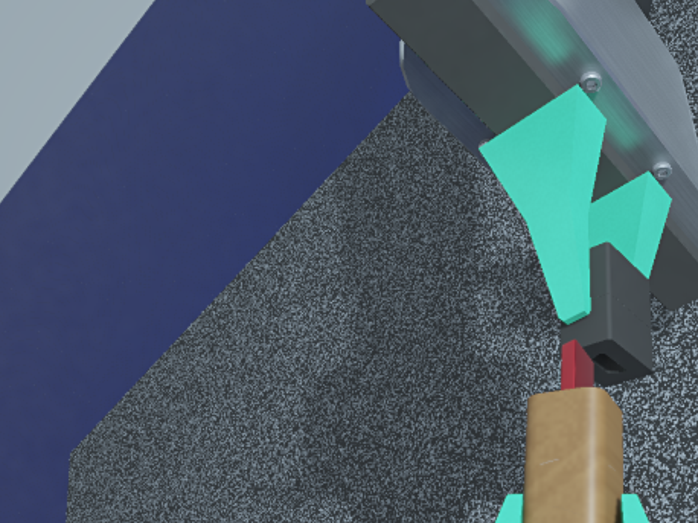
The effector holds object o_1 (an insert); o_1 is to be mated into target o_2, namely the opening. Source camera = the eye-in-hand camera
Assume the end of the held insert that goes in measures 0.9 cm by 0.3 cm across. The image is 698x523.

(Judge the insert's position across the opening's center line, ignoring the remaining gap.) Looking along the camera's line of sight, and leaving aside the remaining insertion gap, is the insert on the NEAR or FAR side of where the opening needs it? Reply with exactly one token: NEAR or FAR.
NEAR
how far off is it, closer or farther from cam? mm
closer, 42.7 mm
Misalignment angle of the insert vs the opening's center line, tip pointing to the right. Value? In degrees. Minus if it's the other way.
1
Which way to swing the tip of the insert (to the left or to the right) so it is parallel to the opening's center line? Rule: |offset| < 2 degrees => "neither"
neither
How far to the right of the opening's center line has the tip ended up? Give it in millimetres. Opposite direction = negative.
-5.7
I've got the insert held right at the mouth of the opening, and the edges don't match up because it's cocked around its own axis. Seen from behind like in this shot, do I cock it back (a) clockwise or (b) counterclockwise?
b
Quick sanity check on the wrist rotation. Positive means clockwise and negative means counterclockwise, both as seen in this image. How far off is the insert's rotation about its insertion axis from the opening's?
13°
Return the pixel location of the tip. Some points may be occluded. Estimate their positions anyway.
x=576, y=352
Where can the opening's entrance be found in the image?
x=607, y=364
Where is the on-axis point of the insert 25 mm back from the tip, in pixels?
x=574, y=499
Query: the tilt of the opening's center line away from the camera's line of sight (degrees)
62 degrees
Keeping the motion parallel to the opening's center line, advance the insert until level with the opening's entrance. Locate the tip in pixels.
x=576, y=249
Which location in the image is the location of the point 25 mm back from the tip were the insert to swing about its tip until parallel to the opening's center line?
x=577, y=498
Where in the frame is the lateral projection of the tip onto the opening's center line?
x=609, y=450
